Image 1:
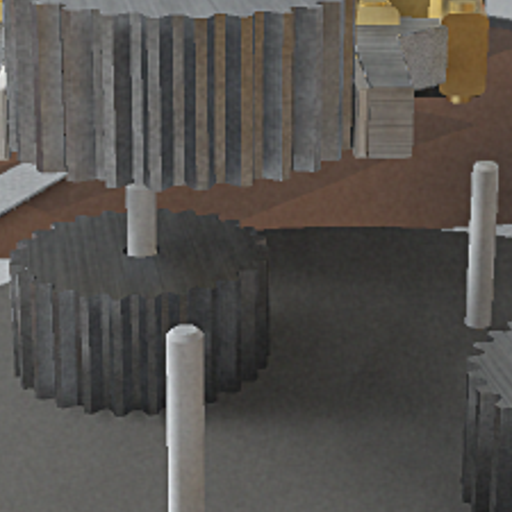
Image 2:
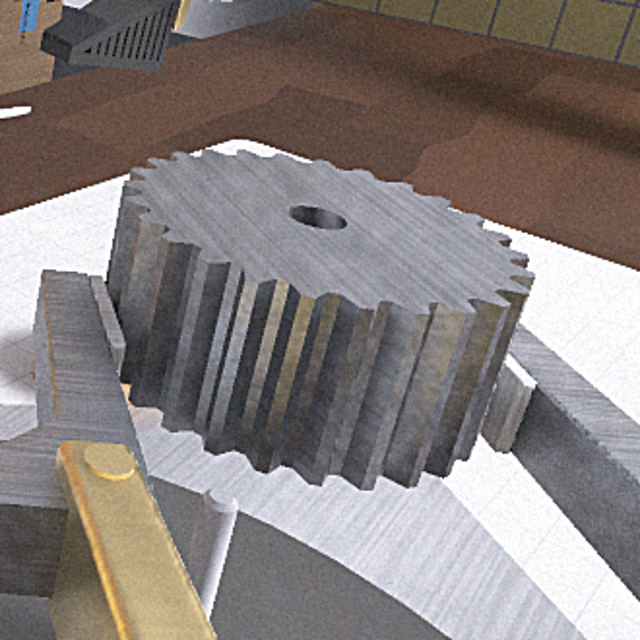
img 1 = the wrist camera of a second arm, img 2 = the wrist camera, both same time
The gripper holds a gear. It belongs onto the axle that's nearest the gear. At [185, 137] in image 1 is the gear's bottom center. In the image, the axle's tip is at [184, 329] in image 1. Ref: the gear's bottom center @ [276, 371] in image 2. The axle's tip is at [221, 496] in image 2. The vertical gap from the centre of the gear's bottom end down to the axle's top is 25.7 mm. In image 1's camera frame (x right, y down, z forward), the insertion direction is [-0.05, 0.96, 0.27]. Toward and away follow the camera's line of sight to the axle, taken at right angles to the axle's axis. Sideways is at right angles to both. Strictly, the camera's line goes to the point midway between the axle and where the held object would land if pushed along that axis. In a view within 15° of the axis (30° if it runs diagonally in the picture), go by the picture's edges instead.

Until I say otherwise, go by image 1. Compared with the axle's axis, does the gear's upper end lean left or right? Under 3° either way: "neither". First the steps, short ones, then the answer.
Bottom at [185, 137]
10 mm back along its center line: [184, 67]
If it were straight, that would be at [184, 67]
The difference has a component of 0.0 px right
At about 7.52 px/mm, that's 0.0 / 7.52 = 0.0 mm
Its upper end leans asin(0.0 / 10) = 0° that way
Final answer: neither
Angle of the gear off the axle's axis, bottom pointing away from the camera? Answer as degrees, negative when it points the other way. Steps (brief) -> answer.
Bottom at [185, 137]
10 mm back along its center line: [184, 67]
If it were straight, that would be at [184, 67]
The difference has a component of 0.0 px farther from the camera
At about 1.76 px/mm, that's 0.0 / 1.76 = 0.0 mm
Its upper end leans asin(0.0 / 10) = 0° that way
Final answer: 0
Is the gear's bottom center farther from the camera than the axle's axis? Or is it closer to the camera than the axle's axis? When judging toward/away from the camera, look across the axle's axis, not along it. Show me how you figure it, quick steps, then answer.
Image 1: bottom at [185, 137], axle at [184, 329]
Image 2: bottom at [276, 371], axle at [221, 496]
Let g be the gap along the axis, d the offset away from image 1's camera, and s the offset to the right in image 1
s ≈ 0.4 mm
In image 1 it looks 26.4 mm out along the axis: 0.91 g + 0.41 d = 26.4
In image 2 it looks 17.1 mm out along the axis: 0.82 g - 0.53 d - 0.24 s = 17.1
Solving: g = 25.7 mm, d = 7.3 mm
Final answer: Farther
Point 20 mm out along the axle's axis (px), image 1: [183, 193]
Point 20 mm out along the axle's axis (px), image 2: [251, 378]
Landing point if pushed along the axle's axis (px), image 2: [234, 530]
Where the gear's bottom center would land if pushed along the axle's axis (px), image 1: [187, 308]
